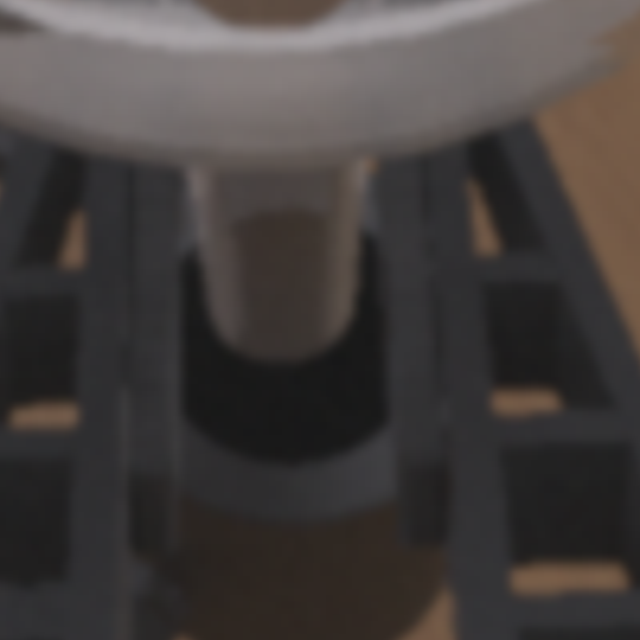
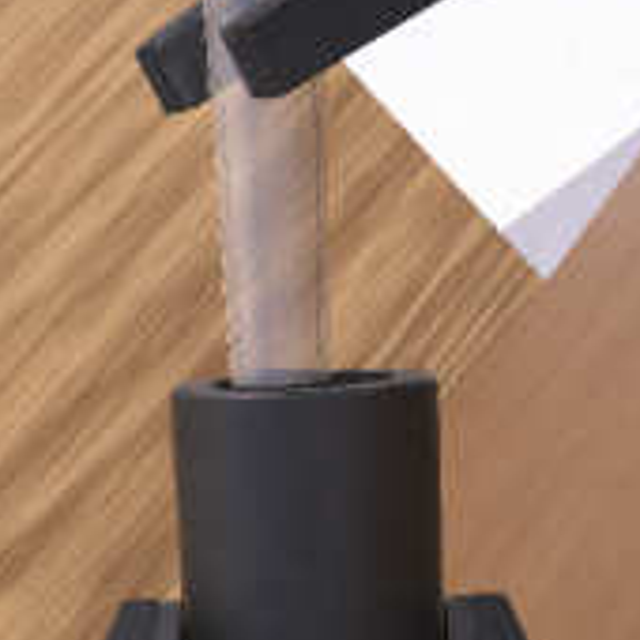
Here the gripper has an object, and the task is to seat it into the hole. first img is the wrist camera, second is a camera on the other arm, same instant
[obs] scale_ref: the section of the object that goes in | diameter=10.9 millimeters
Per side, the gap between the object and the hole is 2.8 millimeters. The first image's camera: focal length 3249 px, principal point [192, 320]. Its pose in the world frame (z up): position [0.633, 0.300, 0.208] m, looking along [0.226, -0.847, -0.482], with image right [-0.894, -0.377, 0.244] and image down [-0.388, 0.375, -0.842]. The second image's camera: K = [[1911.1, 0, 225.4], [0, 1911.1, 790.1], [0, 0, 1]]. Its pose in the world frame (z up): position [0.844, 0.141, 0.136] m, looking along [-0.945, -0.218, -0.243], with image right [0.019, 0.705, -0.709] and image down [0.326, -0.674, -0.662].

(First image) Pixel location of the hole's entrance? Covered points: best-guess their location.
[290, 335]
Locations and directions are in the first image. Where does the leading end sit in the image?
[280, 295]
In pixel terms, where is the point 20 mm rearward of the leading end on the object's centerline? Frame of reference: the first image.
[276, 162]
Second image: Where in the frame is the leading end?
[280, 381]
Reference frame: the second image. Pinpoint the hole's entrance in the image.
[303, 380]
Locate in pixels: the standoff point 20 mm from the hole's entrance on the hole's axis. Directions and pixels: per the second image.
[293, 143]
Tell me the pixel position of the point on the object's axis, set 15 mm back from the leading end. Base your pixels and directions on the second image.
[273, 203]
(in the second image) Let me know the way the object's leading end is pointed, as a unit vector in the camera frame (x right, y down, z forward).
[0.05, 0.96, 0.29]
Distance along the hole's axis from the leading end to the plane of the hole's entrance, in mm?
0 mm
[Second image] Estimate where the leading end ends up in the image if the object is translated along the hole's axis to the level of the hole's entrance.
[281, 383]
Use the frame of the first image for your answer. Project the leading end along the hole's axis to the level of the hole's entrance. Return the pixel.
[280, 296]
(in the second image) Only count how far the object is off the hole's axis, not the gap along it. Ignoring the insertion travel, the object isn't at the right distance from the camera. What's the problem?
It's too close to the camera.
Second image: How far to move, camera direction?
2 mm away from the camera.
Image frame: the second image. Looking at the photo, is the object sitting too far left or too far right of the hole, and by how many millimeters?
Too far left, 2 mm
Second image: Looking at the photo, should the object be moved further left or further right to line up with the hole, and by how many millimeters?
Further right, 2 mm
